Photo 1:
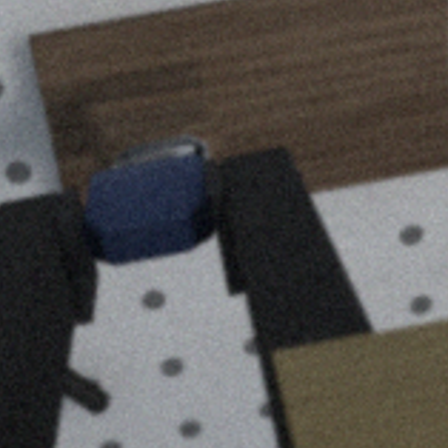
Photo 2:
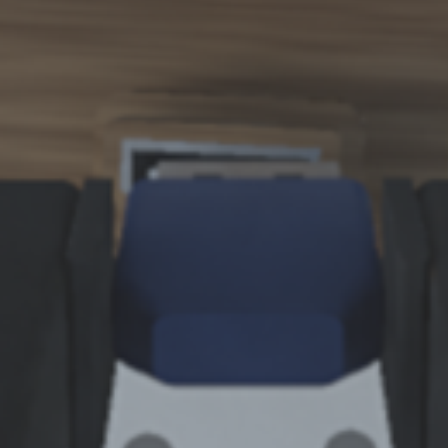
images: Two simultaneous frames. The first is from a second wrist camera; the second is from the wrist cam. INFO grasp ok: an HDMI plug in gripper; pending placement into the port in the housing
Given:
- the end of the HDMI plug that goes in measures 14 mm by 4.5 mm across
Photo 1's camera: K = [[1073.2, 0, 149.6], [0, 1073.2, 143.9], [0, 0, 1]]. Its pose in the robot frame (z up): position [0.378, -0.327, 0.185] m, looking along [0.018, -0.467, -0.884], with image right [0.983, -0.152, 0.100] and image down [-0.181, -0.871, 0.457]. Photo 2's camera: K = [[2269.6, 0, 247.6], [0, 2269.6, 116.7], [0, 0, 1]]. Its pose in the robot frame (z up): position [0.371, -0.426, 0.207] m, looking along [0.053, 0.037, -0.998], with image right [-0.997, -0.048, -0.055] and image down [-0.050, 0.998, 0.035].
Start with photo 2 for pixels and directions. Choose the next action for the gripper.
Tilt the HDMI plug's back end 3 degrees left and 13 degrees up in the image, pivoting on its tip. Roll it 2 degrees clockwise, as seen from its back end. Move the HDMI plug 0.25 cm left. Then slide it straight in.
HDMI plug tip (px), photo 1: [149, 167]
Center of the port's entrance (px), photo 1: [161, 156]
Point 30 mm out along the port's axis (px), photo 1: [184, 254]
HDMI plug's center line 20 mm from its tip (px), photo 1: [148, 205]
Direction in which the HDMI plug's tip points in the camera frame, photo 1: [0.00, -0.26, 0.97]
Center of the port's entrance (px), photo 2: [219, 183]
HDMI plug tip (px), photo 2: [248, 188]
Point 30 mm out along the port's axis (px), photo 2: [188, 211]
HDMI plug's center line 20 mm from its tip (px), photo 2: [248, 271]
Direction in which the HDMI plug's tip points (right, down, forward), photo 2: [0.00, -0.26, 0.97]
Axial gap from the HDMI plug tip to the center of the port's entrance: 0.30 cm
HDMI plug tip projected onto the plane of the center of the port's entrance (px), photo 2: [250, 185]
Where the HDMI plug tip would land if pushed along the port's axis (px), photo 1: [147, 159]
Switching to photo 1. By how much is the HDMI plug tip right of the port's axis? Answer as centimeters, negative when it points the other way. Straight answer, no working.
-0.25
